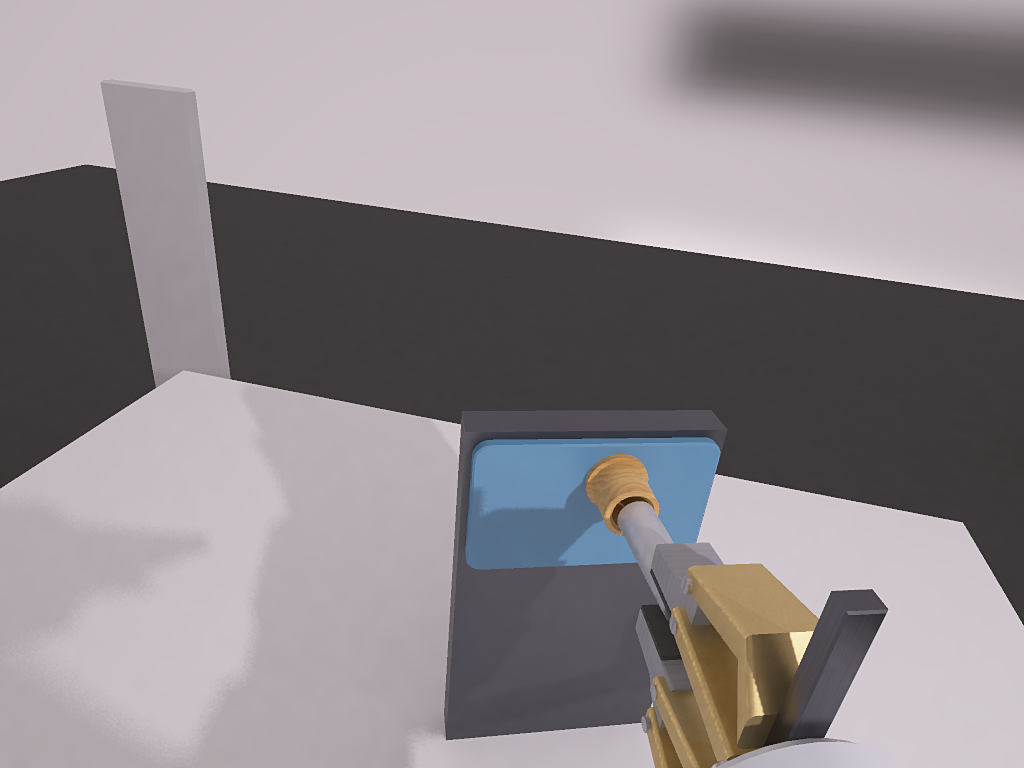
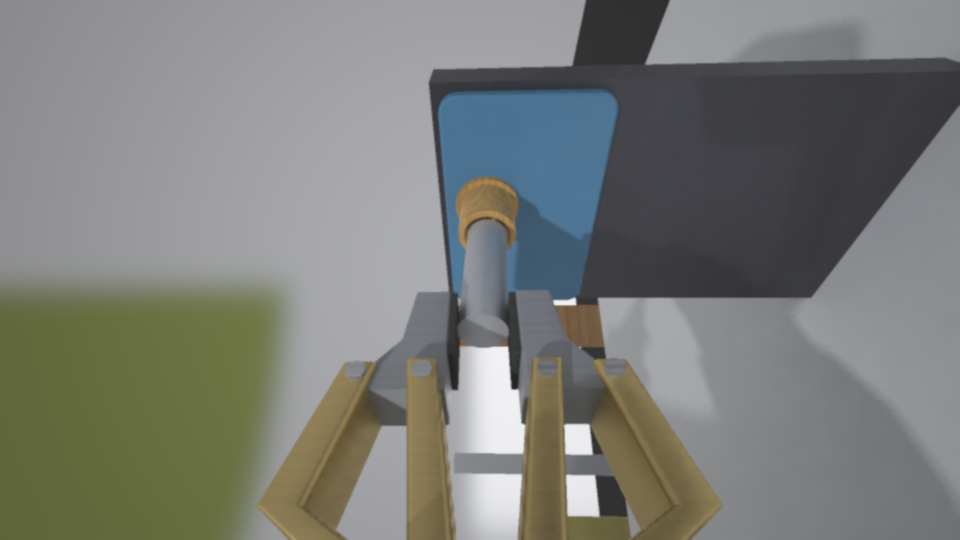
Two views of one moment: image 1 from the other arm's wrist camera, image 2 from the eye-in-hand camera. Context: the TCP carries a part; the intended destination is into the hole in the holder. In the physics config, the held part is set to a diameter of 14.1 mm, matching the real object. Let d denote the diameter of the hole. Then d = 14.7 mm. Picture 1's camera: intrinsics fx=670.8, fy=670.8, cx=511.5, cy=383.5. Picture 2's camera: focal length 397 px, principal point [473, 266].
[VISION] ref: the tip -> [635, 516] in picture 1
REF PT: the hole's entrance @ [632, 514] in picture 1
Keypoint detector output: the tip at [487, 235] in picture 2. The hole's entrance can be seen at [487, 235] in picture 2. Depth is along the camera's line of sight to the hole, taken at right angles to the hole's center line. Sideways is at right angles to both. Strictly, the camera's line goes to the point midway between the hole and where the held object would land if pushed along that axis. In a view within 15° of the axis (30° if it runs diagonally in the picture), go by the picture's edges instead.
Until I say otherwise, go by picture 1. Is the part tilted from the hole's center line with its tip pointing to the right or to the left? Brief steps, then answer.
Tip at [635, 516]
10 mm back along its center line: [645, 534]
If it were straight, that would be at [644, 535]
The difference has a component of 1.1 px to the right
At about 2.82 px/mm, that's 1.1 / 2.82 = 0.4 mm
Its back end leans asin(0.4 / 10) = 2° that way, so its tip points to the left
Final answer: Left
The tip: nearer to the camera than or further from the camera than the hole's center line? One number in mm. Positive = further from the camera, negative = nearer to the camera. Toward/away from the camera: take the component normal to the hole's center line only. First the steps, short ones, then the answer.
Picture 1: tip at [635, 516], hole at [632, 514]
Picture 2: tip at [487, 235], hole at [487, 235]
Let g be the gap along the axis, d the offset away from picture 1's camera, and s the offset to the right in picture 1
s ≈ 0.8 mm
In picture 1 it looks 1.4 mm out along the axis: 0.69 g + 0.72 d = 1.4
In picture 2 it looks 0.1 mm out along the axis: 0.6 g - 0.4 d - 0.69 s = 0.1
Solving: g = 1.5 mm, d = 0.6 mm
Final answer: +0.6
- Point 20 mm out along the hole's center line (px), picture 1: [650, 551]
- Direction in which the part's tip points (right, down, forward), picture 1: [-0.18, -0.45, 0.88]
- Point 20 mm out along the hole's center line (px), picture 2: [487, 272]
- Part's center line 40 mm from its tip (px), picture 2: [483, 318]
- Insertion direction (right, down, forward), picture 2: [0.03, -0.66, 0.75]
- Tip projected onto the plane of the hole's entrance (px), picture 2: [487, 233]
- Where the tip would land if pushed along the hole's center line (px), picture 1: [634, 514]
